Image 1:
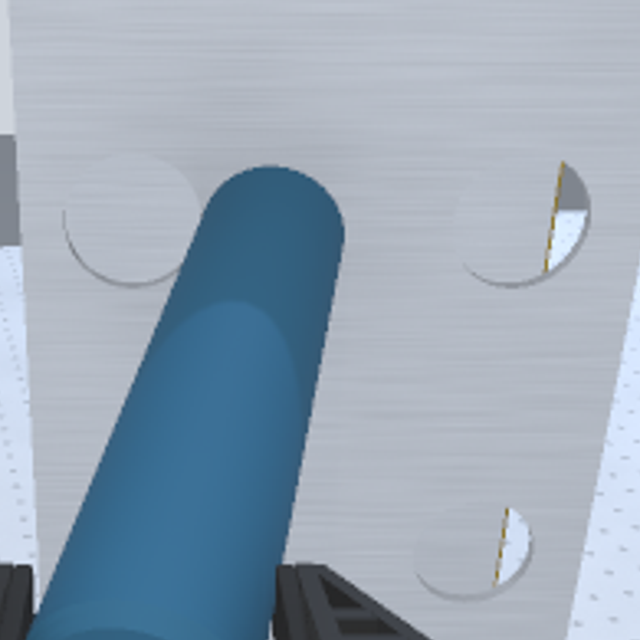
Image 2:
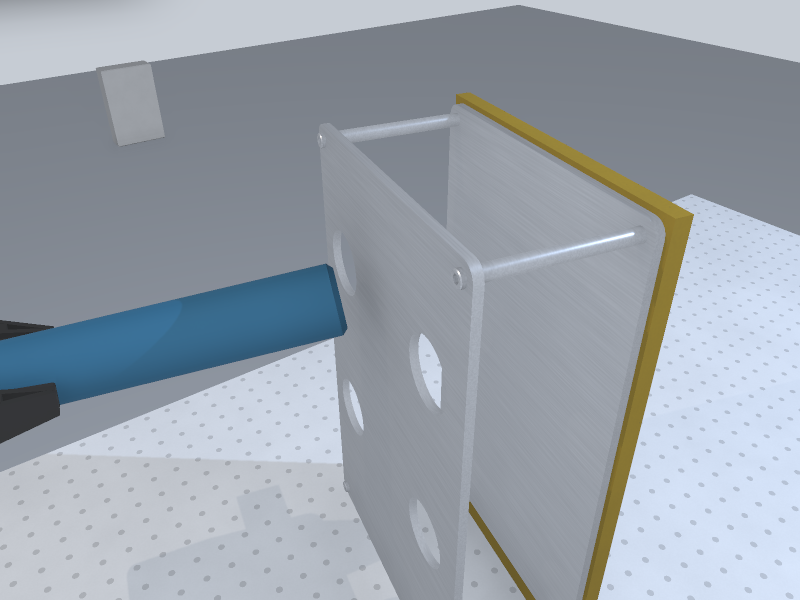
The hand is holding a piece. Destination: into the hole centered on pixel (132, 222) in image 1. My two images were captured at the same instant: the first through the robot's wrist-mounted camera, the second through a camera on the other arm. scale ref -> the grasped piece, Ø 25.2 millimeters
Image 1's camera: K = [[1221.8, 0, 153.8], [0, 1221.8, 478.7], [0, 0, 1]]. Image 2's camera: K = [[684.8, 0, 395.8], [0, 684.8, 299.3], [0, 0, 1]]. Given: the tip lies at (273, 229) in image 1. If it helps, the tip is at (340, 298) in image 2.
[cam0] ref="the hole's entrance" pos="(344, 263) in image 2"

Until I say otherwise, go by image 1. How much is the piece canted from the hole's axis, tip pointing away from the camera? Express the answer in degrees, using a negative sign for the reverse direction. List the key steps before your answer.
Tip at (273, 229)
50 mm back along its center line: (229, 377)
If it were straight, that would be at (304, 335)
The difference has a component of 37.3 px away from the camera
At about 6.48 px/mm, that's 37.3 / 6.48 = 5.8 mm
Its rear end leans asin(5.8 / 50) = 7° that way, so its tip points towards the camera
So: -7
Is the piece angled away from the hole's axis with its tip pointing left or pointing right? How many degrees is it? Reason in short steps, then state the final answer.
Tip at (273, 229)
50 mm back along its center line: (229, 377)
If it were straight, that would be at (304, 335)
The difference has a component of 78.2 px left
At about 7.04 px/mm, that's 78.2 / 7.04 = 11.1 mm
Its rear end leans asin(11.1 / 50) = 13° that way, so its tip points right
So: right, 13 degrees
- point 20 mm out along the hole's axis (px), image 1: (131, 256)
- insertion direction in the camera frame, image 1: [0.00, -0.48, 0.88]
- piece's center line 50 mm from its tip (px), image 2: (194, 333)
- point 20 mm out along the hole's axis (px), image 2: (292, 274)
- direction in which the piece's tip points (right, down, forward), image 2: [0.97, -0.24, 0.08]
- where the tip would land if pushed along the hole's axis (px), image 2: (368, 291)
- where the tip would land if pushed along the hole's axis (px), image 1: (268, 213)
